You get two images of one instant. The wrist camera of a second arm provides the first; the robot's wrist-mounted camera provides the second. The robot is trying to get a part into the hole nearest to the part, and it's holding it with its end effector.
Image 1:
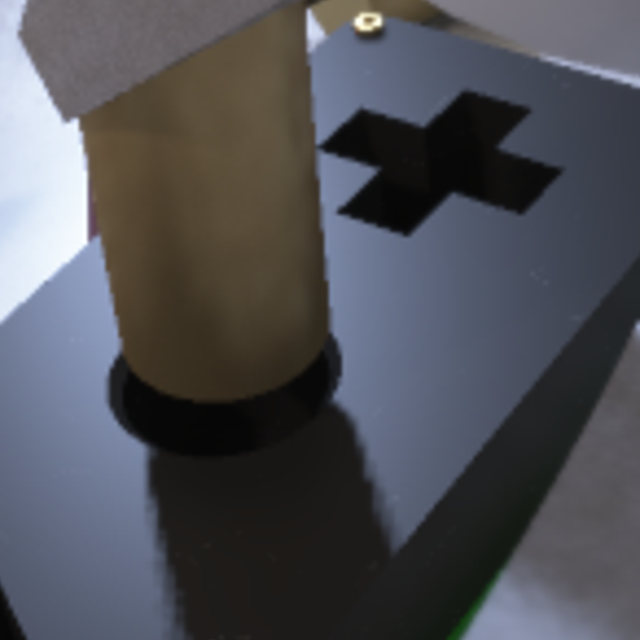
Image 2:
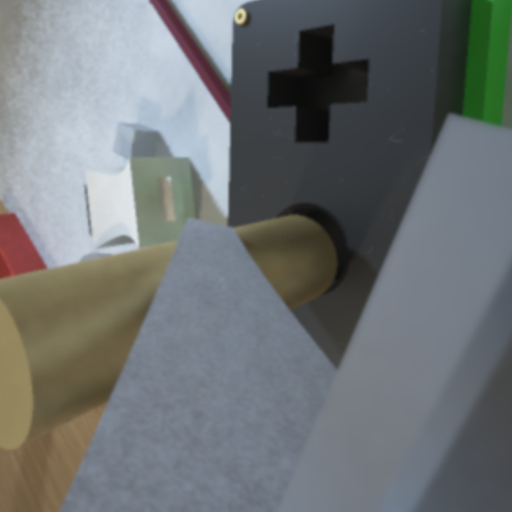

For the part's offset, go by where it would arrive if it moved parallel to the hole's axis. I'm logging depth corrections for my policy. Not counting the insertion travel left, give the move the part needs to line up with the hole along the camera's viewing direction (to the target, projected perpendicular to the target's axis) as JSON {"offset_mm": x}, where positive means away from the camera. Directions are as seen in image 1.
{"offset_mm": 3}

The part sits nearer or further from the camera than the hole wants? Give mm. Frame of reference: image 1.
Nearer, 3 mm.

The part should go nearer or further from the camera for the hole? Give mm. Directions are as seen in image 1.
Further, 3 mm.

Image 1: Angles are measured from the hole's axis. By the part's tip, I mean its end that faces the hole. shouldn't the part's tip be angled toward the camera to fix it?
yes

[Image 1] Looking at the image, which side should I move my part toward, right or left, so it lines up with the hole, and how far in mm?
Left, 1 mm
